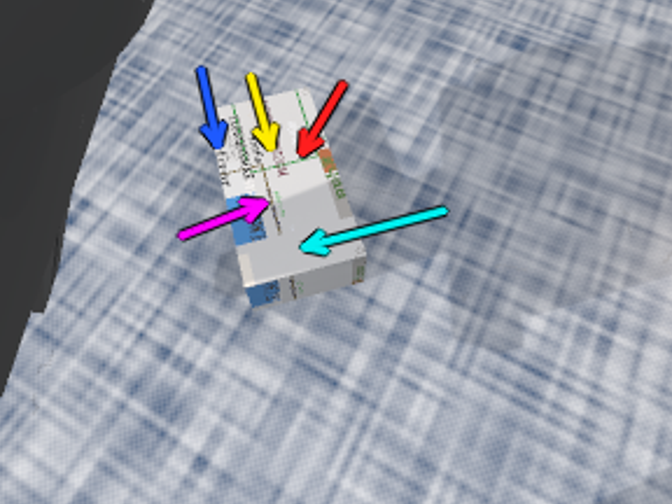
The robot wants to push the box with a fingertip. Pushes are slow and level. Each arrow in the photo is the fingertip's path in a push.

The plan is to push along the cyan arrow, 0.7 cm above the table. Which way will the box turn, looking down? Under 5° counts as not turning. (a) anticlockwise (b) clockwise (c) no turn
b

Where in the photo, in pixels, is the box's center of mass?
(282, 192)

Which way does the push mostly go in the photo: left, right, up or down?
left

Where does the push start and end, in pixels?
From (443, 210) to (305, 247)
